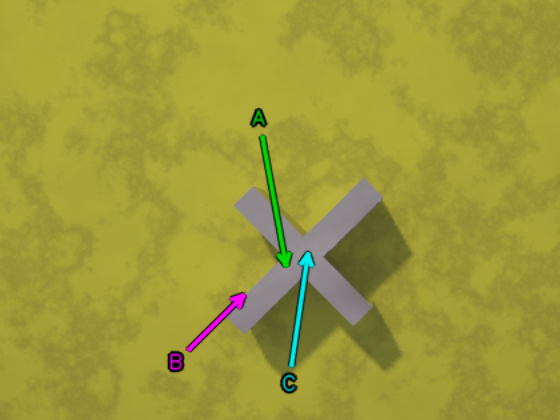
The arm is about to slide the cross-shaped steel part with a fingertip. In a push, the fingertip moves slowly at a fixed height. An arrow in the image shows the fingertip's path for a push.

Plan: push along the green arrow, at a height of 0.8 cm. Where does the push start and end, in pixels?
From [262, 136] to [285, 265]

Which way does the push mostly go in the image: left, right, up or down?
down

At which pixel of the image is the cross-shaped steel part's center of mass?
[306, 255]

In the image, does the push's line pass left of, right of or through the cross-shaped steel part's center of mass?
Left of it

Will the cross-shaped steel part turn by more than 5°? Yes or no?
Yes
